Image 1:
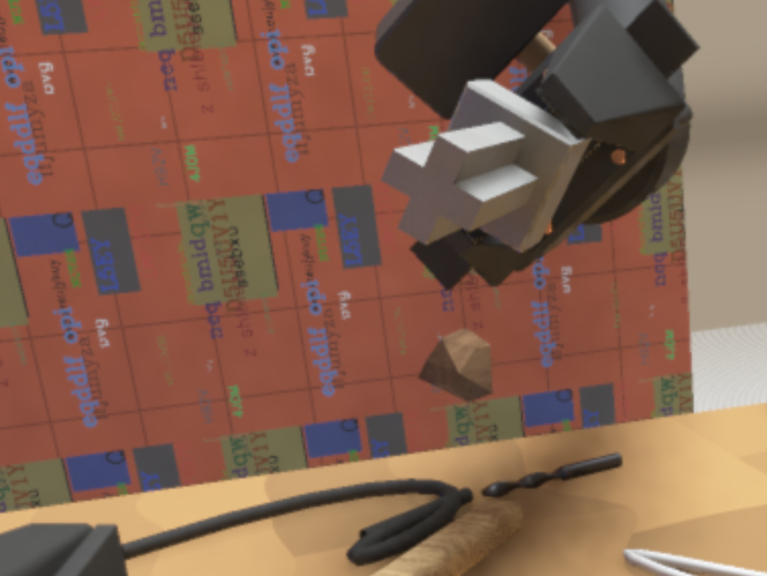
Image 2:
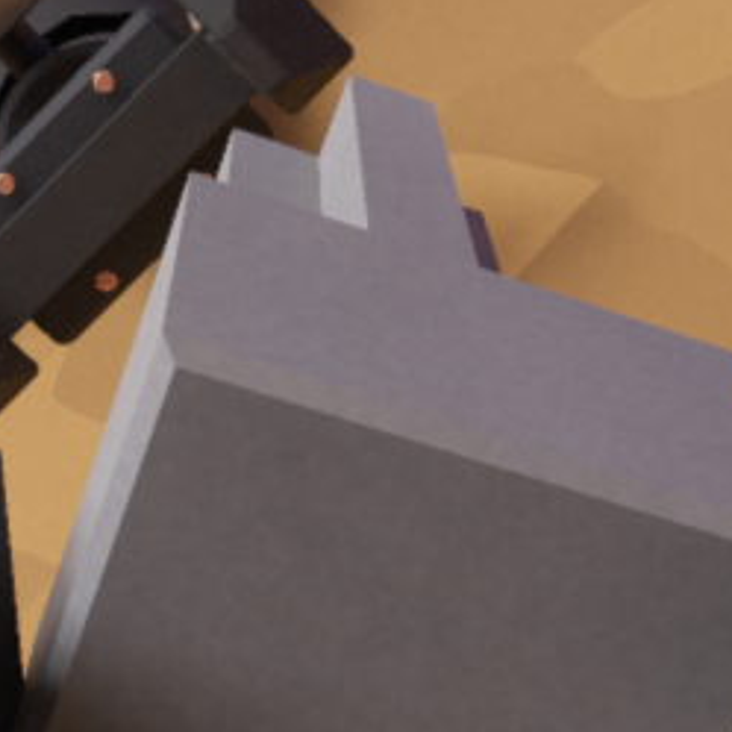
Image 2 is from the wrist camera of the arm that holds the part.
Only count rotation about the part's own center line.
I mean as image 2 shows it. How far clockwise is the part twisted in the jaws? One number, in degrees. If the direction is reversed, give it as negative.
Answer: +19

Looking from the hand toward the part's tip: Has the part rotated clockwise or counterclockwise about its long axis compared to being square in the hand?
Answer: clockwise

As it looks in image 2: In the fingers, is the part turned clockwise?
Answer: yes

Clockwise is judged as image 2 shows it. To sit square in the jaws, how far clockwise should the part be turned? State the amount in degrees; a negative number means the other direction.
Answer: -19
